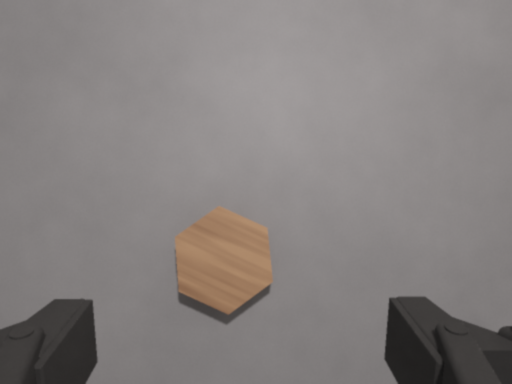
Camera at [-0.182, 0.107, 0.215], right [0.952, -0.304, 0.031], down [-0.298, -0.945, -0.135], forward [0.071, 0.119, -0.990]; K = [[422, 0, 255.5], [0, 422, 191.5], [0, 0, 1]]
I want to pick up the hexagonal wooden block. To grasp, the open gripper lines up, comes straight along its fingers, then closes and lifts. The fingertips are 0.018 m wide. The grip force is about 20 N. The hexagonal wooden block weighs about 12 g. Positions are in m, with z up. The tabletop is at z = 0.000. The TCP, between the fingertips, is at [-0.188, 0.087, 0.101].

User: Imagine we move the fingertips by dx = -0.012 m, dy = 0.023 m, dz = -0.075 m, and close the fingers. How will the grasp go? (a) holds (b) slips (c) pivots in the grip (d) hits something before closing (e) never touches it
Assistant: e

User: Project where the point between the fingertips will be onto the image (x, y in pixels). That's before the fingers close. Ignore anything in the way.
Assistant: [200, 255]
